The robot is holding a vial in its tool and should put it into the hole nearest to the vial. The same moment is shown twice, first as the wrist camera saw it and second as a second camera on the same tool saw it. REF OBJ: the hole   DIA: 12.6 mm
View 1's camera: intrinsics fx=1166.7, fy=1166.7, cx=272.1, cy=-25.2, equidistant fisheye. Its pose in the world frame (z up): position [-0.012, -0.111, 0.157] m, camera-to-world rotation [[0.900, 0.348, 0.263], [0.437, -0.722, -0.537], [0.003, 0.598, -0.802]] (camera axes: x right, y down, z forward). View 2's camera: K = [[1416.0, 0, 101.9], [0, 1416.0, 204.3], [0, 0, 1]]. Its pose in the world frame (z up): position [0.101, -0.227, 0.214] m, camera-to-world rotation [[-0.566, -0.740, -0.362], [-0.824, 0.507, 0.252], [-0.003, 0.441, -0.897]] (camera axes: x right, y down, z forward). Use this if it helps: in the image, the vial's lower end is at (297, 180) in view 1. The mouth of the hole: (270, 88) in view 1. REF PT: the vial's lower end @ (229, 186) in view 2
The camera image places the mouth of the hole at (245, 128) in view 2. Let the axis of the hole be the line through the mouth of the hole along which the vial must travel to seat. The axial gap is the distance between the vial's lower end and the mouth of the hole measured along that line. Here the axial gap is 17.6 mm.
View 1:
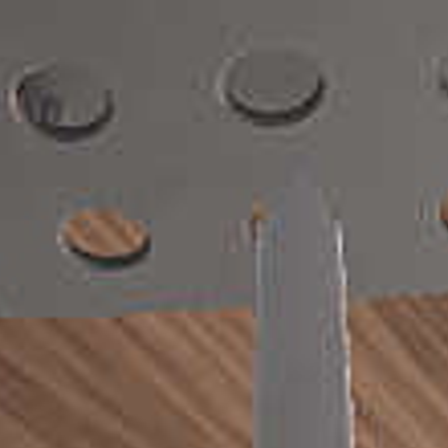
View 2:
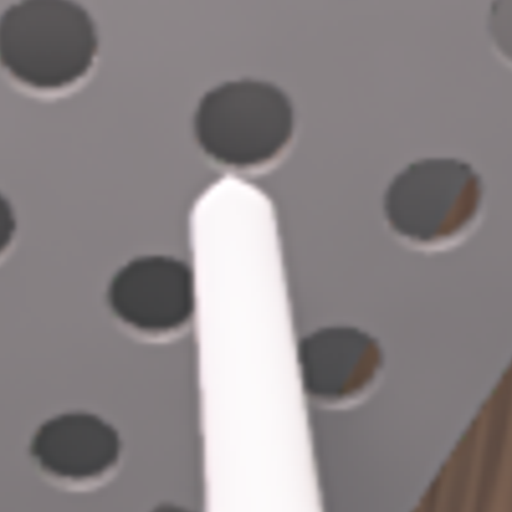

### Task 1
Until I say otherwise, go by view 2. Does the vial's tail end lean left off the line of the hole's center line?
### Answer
yes
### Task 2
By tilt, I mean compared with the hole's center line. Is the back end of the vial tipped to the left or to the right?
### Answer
left
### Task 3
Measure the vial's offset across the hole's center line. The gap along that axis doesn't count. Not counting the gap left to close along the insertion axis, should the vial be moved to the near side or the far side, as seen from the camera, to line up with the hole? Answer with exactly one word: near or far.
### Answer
far
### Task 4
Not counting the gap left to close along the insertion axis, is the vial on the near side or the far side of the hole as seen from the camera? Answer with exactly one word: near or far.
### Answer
near
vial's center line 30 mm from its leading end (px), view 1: (302, 391)
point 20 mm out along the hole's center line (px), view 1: (271, 205)
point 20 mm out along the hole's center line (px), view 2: (260, 196)
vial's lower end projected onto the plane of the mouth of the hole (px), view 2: (218, 127)
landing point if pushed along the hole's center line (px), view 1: (294, 79)
